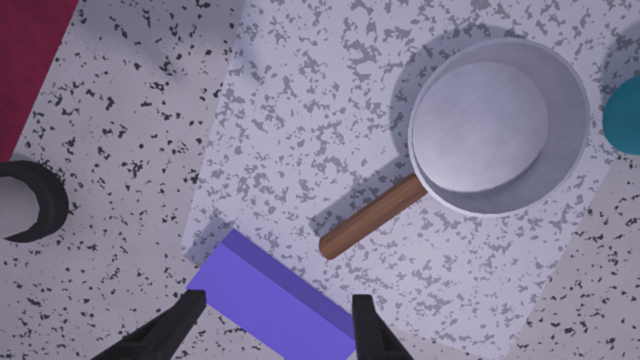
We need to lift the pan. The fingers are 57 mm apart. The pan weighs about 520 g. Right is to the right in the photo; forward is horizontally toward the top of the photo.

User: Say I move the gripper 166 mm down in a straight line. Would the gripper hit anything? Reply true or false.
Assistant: false
